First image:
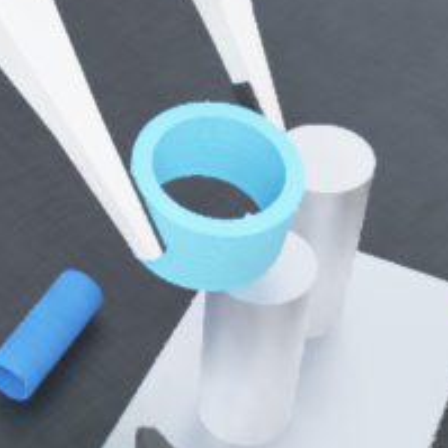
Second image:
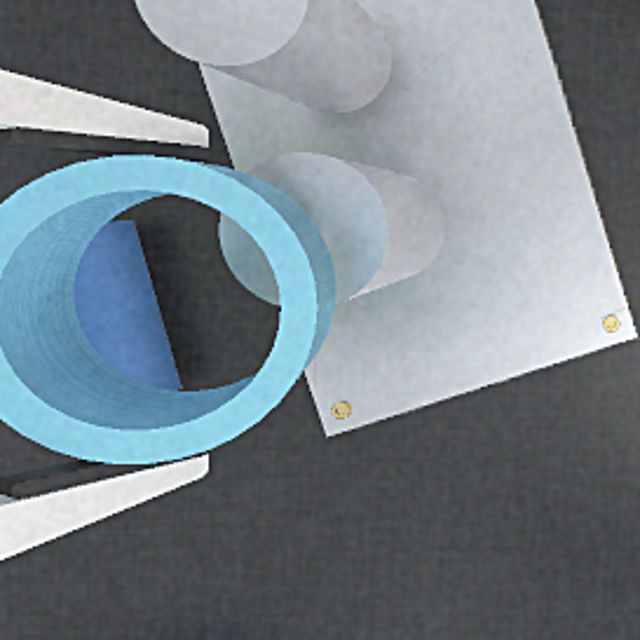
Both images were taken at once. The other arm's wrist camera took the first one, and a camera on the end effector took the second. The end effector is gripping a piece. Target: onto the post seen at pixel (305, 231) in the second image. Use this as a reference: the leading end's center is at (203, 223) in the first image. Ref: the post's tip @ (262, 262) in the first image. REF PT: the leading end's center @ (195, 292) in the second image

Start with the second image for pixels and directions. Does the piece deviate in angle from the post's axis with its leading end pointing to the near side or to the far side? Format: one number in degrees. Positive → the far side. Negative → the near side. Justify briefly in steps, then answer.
If it were straight, the piece would be seen about 24° from end-on
It's seen about 15° from end-on
Its tail end leans 24 - 15 = 9° to the near side, so its leading end points to the far side
=> 9

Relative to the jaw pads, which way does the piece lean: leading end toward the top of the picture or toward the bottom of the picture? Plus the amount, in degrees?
3° up

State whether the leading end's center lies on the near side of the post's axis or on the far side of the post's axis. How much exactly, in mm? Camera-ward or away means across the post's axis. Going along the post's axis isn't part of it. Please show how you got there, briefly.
The second image: leading end at (195, 292), post at (305, 231)
The first image: leading end at (203, 223), post at (262, 262)
Let g be the gap along the axis, d the offset away from the second image's camera, and s the offset downward in the second image
s ≈ 6.7 mm
In the second image it looks 14.5 mm out along the axis: 0.3 g + 0.95 d - 0.08 s = 14.5
In the first image it looks 7.1 mm out along the axis: 0.67 g + 0.32 d - 0.67 s = 7.1
Solving: g = 11.5 mm, d = 12.2 mm
=> 12.2 mm to the far side

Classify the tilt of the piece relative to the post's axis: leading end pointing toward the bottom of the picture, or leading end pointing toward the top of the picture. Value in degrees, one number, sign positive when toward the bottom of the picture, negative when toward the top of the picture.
-2
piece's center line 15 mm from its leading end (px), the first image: (214, 182)
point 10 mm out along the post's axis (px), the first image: (265, 233)
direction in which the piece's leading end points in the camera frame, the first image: [-0.05, 0.58, 0.81]
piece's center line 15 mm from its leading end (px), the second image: (159, 305)
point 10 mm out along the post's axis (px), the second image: (282, 232)
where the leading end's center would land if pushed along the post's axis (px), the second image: (229, 285)
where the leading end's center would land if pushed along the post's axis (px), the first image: (201, 257)

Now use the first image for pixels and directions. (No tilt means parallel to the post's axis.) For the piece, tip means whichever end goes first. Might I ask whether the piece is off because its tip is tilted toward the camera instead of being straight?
No

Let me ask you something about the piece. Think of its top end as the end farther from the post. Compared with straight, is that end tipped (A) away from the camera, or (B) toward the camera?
B
